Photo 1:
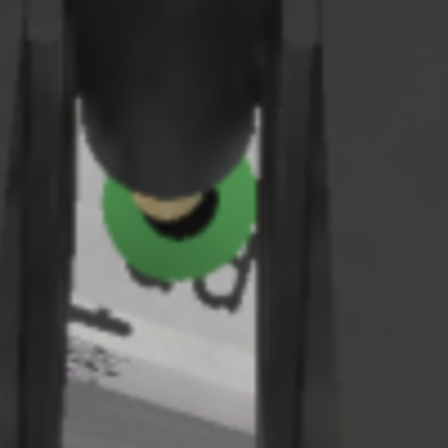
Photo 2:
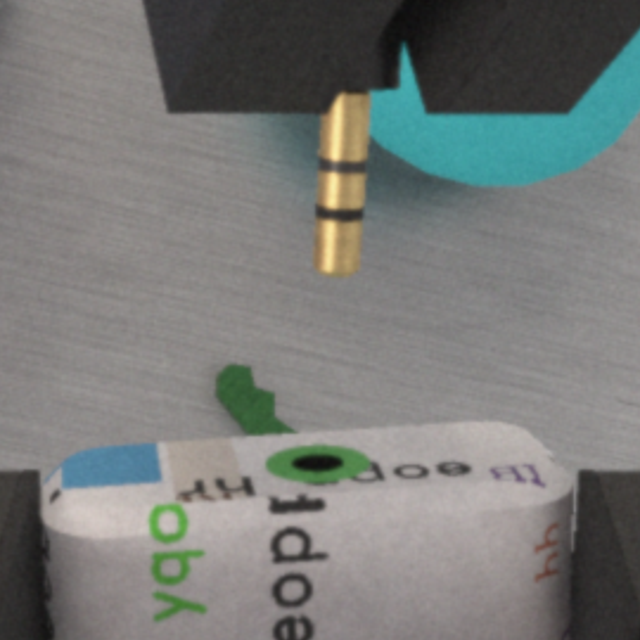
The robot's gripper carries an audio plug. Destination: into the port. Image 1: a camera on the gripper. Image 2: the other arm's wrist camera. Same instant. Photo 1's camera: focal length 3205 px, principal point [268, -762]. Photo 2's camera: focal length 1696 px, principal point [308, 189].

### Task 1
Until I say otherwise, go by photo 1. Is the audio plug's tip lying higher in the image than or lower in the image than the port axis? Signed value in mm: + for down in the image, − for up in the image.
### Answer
3

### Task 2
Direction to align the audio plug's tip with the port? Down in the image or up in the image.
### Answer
Up

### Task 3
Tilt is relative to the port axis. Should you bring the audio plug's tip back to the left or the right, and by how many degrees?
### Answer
The right, 5°

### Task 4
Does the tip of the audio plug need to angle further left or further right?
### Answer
Further right

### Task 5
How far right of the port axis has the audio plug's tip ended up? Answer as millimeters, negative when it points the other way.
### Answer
1

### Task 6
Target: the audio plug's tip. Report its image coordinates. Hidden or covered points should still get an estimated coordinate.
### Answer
[166, 182]

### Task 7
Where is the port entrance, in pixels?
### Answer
[179, 200]

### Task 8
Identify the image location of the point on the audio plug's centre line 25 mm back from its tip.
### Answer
[171, 43]

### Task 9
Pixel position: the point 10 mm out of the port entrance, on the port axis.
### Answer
[164, 154]

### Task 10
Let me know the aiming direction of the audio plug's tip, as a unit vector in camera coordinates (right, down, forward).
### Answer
[-0.03, 0.48, 0.88]

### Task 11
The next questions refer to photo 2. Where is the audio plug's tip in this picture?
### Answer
[335, 273]

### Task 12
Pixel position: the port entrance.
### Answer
[317, 463]

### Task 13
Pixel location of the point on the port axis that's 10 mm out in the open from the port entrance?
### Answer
[314, 337]

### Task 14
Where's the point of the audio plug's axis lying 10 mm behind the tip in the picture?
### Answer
[344, 139]

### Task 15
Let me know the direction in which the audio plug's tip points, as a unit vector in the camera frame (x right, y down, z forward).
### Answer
[-0.06, 0.98, 0.16]

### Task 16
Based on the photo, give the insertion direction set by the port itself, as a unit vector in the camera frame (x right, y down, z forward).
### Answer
[0.02, 0.98, 0.20]

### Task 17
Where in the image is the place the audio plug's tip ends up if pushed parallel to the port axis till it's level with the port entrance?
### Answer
[339, 472]

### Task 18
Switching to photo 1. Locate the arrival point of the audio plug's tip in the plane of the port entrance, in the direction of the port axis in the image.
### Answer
[190, 251]

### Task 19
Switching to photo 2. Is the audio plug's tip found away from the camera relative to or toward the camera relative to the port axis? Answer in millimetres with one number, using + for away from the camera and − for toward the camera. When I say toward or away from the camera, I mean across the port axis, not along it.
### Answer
-2

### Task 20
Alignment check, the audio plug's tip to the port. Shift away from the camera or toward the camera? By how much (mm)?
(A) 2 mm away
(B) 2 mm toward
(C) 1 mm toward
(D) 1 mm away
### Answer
A
